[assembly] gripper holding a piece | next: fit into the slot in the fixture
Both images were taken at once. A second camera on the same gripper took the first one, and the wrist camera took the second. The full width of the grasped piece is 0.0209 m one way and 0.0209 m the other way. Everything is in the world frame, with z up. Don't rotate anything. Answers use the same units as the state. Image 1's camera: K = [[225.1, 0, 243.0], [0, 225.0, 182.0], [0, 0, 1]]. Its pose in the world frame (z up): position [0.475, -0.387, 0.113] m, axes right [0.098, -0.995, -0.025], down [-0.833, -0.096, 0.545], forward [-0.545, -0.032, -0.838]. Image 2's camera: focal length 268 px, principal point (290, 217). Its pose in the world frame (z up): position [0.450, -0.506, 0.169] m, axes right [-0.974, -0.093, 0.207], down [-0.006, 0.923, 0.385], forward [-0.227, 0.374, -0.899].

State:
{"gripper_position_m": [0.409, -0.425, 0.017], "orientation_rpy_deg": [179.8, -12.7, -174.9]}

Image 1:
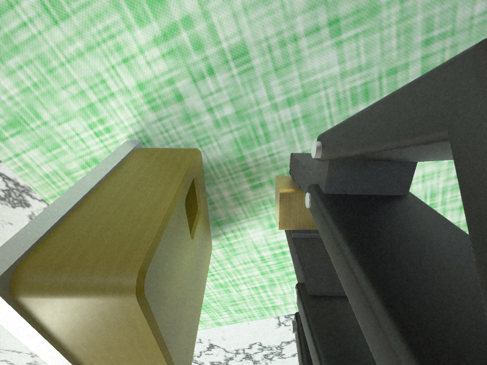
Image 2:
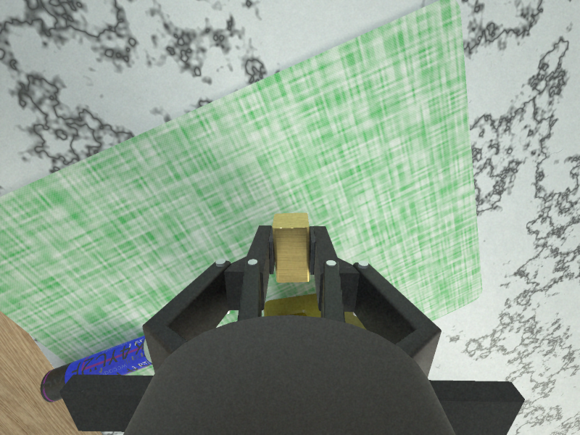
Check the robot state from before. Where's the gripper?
[0.409, -0.425, 0.017]
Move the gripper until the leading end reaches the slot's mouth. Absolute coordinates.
[0.405, -0.386, 0.022]
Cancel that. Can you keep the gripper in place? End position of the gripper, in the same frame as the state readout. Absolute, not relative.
[0.409, -0.425, 0.017]
